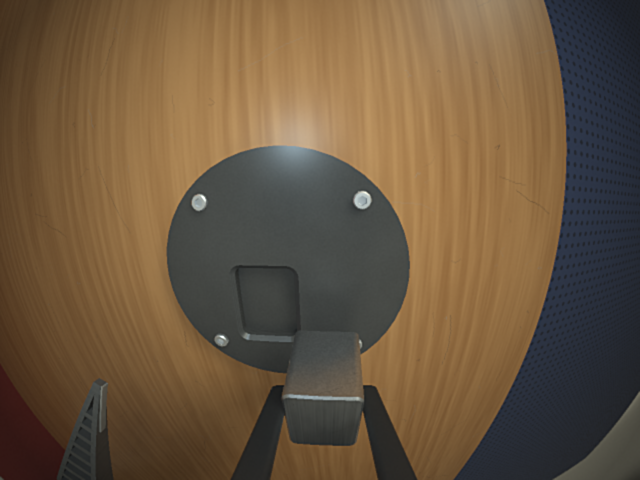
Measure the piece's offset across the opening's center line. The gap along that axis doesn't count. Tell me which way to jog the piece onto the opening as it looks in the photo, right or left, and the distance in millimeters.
Left, 29 millimeters

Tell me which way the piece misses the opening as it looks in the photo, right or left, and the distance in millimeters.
Right, 29 millimeters

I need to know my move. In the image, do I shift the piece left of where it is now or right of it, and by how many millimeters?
Left of it, 29 mm

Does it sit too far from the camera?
Yes.

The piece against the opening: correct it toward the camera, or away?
toward the camera

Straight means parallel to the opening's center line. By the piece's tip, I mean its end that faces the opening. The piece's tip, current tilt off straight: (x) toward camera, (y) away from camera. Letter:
x

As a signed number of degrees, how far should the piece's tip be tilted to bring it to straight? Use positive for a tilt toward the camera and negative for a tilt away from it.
-4°

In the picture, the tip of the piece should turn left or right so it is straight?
left
